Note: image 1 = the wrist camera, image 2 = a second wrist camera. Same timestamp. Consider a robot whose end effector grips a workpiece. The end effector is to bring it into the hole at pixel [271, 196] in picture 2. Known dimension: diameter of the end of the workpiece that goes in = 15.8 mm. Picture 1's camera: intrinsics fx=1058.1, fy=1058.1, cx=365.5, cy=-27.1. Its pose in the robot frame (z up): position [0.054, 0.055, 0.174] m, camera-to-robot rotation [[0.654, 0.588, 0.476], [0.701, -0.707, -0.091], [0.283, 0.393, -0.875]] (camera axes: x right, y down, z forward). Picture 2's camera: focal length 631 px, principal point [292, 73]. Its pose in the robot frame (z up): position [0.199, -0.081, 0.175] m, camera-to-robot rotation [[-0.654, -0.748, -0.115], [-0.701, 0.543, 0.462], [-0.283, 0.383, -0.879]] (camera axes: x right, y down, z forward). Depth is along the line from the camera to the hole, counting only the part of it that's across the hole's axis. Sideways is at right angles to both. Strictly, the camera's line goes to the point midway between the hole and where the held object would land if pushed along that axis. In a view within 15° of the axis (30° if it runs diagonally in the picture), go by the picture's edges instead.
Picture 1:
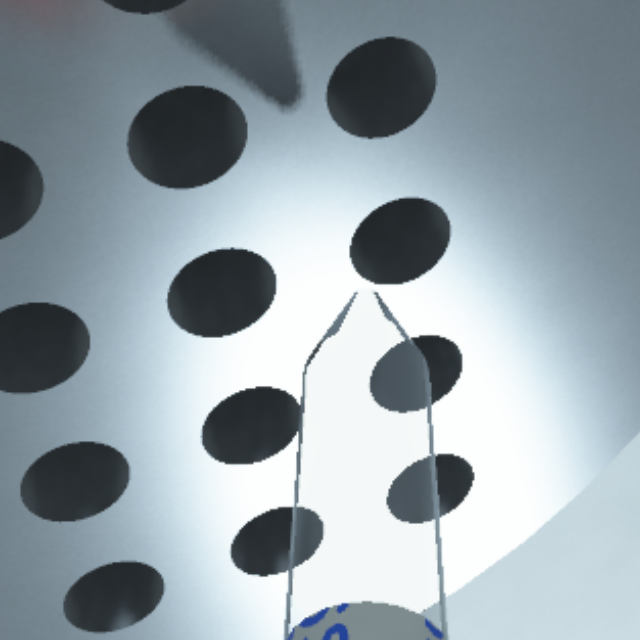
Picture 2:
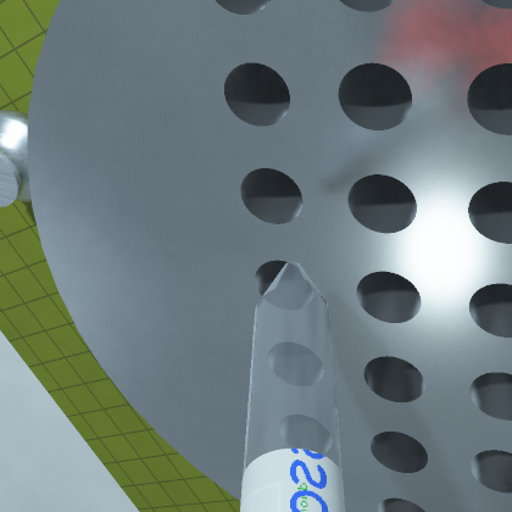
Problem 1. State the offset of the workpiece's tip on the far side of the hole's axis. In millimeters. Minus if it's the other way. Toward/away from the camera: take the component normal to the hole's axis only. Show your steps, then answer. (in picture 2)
Picture 2: tip at [292, 268], hole at [271, 196]
Picture 1: tip at [365, 299], hole at [400, 242]
Let g be the gap along the axis, d the offset away from picture 2's camera, and s the offset to the right in picture 2
s ≈ 12.2 mm
In picture 2 it looks 11.5 mm out along the axis: 0.63 g + 0.78 d - 0.05 s = 11.5
In picture 1 it looks 4.5 mm out along the axis: 0.67 g - 0.54 d - 0.51 s = 4.5
Solving: g = 17.3 mm, d = 1.6 mm
Answer: 1.6

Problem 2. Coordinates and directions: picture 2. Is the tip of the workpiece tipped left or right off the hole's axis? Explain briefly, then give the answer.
Tip at [292, 268]
30 mm back along its center line: [292, 379]
If it were straight, that would be at [247, 372]
The difference has a component of 43.2 px right
At about 5.43 px/mm, that's 43.2 / 5.43 = 8.0 mm
Its rear end leans asin(8.0 / 30) = 15° that way, so its tip points left
Answer: Left
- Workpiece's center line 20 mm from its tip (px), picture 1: [365, 414]
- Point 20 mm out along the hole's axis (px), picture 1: [445, 330]
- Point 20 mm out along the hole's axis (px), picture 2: [243, 245]
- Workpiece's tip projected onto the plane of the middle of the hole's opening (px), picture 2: [311, 223]
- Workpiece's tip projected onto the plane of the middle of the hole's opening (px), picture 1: [333, 223]

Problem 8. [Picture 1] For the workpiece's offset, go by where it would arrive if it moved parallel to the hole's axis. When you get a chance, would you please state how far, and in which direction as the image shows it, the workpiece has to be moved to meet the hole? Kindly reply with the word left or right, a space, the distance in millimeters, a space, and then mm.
right 8.1 mm

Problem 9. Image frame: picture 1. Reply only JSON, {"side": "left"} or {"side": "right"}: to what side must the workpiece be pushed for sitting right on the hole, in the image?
{"side": "right"}
